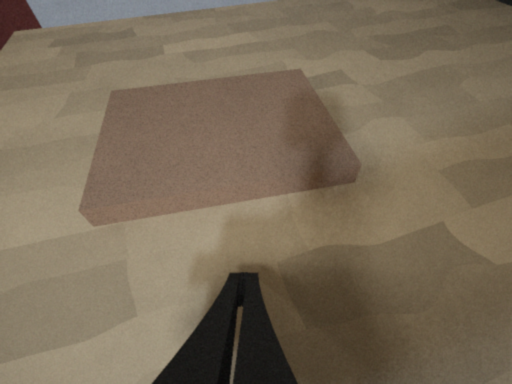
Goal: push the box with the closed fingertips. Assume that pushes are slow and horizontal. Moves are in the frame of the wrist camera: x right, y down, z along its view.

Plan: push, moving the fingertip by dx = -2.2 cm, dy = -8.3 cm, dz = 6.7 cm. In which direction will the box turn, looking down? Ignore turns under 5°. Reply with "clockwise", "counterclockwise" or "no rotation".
no rotation

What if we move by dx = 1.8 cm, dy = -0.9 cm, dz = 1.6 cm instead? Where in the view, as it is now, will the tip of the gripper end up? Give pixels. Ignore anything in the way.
(273, 254)

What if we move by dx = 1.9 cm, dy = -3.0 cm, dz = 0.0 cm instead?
(277, 225)

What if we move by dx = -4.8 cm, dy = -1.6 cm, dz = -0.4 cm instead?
(159, 250)

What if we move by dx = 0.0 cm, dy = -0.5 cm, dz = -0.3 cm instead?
(244, 269)

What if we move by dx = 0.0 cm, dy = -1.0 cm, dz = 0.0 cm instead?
(244, 259)
